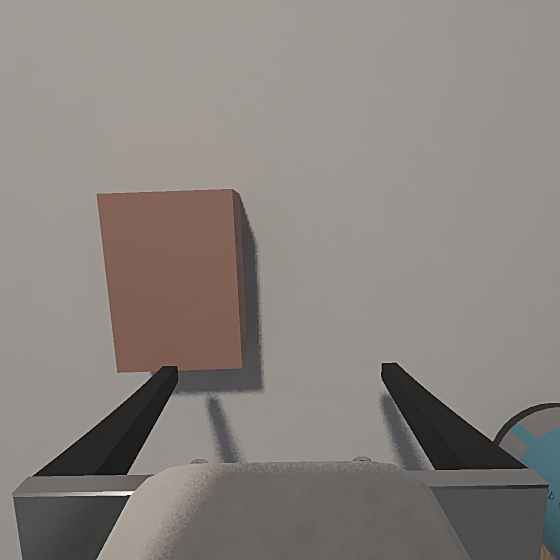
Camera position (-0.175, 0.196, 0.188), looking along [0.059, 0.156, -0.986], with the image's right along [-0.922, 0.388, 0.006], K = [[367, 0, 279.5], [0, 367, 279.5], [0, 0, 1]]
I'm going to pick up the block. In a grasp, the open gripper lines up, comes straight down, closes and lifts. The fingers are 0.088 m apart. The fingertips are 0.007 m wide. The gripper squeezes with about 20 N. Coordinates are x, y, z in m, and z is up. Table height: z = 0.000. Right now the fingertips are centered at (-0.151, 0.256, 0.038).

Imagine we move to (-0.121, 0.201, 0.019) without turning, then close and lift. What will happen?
It's held firmly, and lifts cleanly.

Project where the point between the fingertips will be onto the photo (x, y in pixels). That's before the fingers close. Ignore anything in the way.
(174, 275)

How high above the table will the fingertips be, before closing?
0.019 m

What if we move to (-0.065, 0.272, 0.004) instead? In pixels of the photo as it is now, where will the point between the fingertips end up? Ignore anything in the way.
(146, 427)

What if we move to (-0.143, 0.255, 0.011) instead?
(265, 352)

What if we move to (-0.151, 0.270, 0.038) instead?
(292, 399)

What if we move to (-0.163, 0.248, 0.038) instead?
(299, 343)
